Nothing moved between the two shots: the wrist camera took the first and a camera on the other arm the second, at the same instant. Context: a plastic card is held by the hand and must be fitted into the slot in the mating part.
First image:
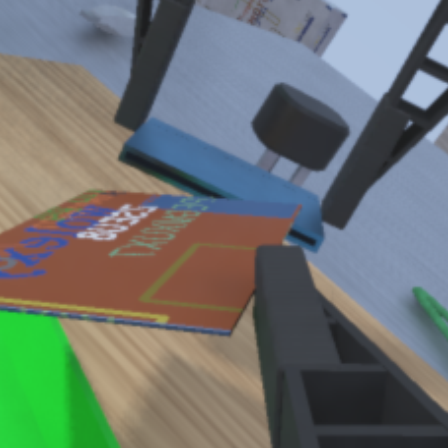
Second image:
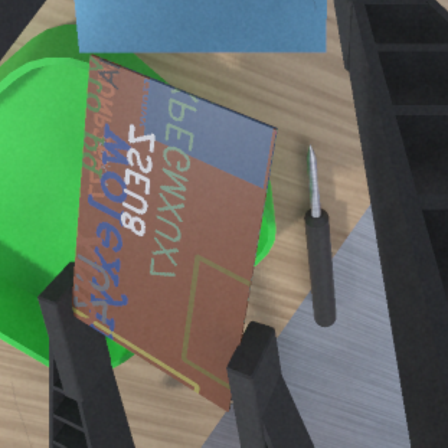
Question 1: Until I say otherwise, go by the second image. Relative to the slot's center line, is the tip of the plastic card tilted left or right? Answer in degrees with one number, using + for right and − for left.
+8
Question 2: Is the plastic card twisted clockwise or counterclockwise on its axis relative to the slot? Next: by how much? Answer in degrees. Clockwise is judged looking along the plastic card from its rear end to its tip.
24° counterclockwise
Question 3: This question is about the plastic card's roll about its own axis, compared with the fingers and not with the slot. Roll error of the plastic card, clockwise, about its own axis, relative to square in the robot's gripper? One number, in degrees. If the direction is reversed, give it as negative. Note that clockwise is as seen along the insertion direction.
+1
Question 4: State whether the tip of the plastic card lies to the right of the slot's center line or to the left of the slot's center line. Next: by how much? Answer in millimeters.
6.8 mm left
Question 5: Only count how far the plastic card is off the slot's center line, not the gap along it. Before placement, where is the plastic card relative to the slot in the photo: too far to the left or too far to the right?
It's too far to the left.
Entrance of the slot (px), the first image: x=221, y=199
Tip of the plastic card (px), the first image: x=193, y=198
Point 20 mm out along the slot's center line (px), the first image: x=214, y=221
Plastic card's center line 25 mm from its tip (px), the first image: x=165, y=220
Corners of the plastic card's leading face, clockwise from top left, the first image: x=96, y=189, x=296, y=203, x=296, y=207, x=96, y=192
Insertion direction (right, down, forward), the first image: [0.10, -0.34, 0.94]
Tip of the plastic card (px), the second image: x=177, y=88
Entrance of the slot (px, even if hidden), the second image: x=204, y=47
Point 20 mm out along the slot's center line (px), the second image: x=206, y=121
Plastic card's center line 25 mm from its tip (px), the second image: x=167, y=175
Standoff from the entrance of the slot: 10.8 mm
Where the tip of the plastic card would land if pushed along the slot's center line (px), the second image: x=175, y=48
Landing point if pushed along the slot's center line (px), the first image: x=198, y=187
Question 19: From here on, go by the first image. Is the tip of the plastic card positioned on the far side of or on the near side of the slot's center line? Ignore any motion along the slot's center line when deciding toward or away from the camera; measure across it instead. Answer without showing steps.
Near side
